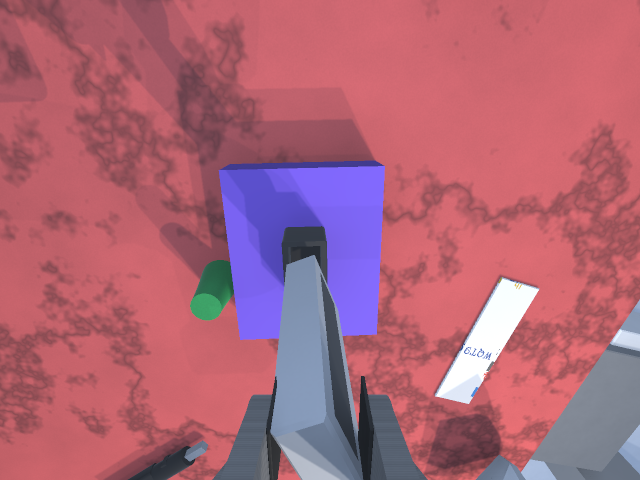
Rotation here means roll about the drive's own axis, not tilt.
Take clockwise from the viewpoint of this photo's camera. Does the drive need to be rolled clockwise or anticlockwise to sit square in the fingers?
Clockwise
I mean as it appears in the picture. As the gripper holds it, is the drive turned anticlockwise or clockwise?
Anticlockwise
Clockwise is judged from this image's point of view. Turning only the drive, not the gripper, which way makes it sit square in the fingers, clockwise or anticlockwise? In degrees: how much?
Clockwise, 21°
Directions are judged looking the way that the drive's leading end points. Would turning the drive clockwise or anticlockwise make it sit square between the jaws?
Clockwise
